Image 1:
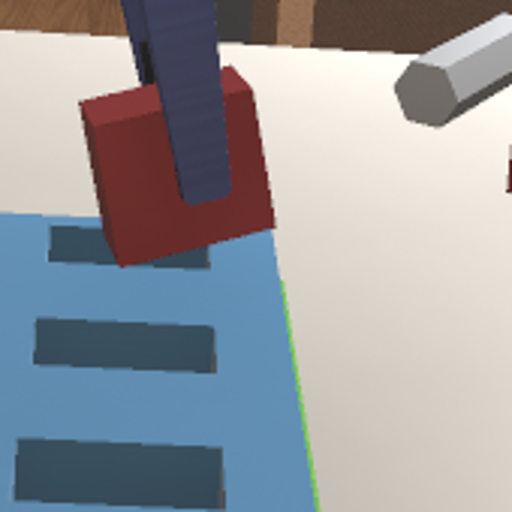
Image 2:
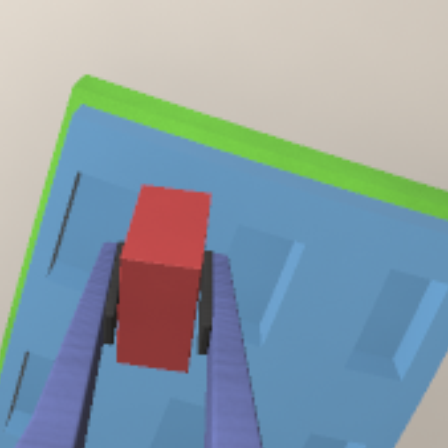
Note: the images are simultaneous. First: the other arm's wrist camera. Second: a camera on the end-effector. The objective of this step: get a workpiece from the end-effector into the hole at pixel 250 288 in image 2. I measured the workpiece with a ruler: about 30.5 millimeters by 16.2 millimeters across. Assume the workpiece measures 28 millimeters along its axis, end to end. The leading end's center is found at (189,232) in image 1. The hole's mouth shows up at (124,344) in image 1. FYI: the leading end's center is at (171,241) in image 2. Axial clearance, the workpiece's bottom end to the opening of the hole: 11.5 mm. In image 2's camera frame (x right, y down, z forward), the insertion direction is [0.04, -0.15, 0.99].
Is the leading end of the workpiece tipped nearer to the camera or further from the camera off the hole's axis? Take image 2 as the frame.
Nearer
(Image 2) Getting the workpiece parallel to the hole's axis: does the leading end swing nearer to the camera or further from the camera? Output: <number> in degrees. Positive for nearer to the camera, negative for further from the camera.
-13
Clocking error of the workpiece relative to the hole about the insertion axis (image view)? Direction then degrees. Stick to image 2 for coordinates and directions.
CCW 12 deg
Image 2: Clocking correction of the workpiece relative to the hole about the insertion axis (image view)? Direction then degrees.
CW 12 deg
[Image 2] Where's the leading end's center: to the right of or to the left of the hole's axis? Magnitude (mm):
Left, 20 mm
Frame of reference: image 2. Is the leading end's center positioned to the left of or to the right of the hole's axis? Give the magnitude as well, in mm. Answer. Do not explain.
Left, 20 mm
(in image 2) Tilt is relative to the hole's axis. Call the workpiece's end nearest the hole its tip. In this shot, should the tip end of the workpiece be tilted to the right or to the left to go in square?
It should be tilted to the left.
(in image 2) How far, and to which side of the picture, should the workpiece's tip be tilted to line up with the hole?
3° to the left
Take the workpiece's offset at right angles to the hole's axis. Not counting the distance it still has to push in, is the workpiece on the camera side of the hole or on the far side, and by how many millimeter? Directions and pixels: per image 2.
On the camera side, 18 mm.
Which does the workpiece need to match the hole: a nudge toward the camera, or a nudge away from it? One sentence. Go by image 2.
It needs a nudge away from the camera.
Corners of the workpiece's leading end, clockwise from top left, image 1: (104,236), (254,198), (276,228), (119,268)
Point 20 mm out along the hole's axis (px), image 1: (130,239)
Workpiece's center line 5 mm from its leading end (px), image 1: (184,208)
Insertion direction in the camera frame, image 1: [-0.07, 0.98, 0.18]
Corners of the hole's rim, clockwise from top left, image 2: (238,224), (305,244), (261,347), (198,329)
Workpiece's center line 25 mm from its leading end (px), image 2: (157,310)
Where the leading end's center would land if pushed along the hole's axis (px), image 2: (174,223)
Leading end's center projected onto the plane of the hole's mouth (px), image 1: (185,288)
